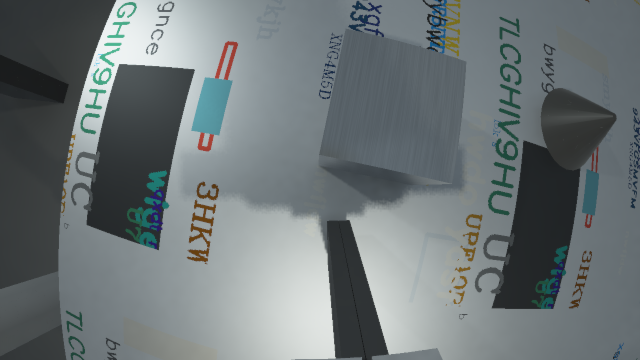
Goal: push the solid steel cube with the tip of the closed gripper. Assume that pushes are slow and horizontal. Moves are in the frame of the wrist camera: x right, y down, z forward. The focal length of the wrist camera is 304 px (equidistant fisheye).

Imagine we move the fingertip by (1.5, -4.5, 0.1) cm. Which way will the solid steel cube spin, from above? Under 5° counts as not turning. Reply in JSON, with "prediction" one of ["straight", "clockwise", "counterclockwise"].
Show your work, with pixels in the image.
The push goes from (338, 241) to (369, 149).
In the image, it goes mostly up.
The center of mass is at (385, 117). Projected to the push's height, it's at (378, 125).
The push's line passes through the center of mass.
Pushing up, through the center of mass, slides it with almost no turn.
Answer: {"prediction": "straight"}

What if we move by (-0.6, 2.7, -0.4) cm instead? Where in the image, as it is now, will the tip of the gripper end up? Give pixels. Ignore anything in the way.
(325, 295)

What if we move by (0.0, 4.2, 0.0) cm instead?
(337, 318)
